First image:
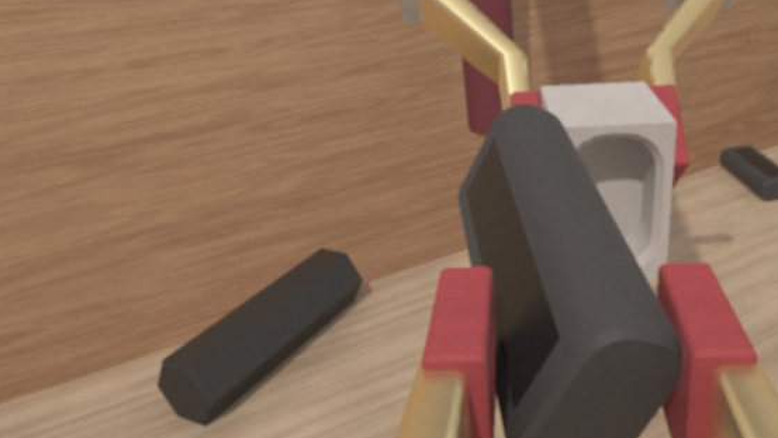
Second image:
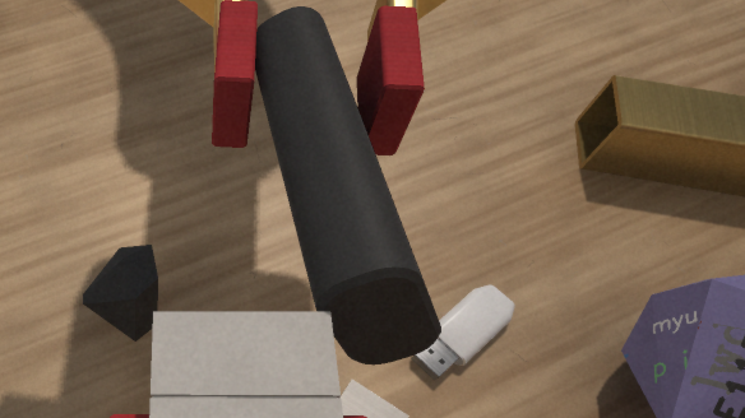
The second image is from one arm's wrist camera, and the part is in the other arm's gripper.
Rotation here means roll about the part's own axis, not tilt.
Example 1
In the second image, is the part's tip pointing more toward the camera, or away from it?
Toward
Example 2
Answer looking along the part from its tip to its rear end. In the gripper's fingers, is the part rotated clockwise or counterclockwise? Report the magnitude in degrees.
Counterclockwise, 28.2°
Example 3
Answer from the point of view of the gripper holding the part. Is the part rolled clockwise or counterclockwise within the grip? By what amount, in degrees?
Clockwise, 28.2°
